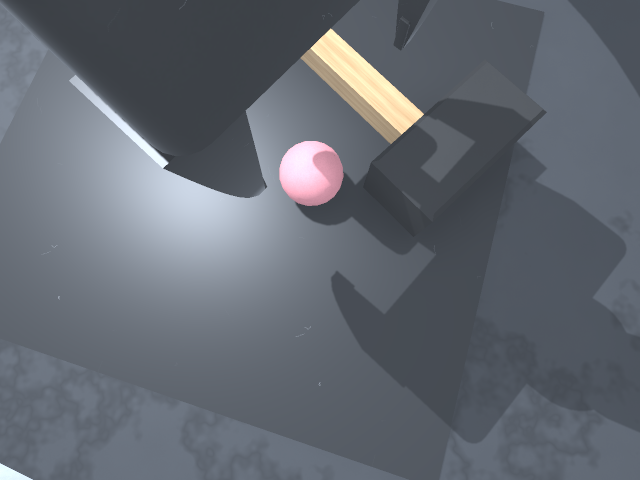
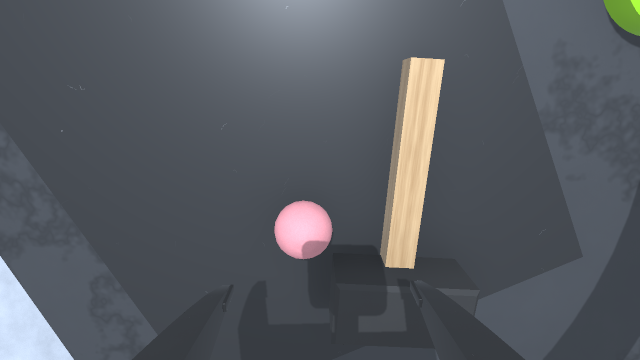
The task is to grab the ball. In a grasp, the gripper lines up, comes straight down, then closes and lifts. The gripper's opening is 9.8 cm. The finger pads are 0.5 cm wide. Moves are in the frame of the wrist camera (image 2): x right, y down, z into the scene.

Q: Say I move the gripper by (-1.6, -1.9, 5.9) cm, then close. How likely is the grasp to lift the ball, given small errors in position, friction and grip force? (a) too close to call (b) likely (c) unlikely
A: b
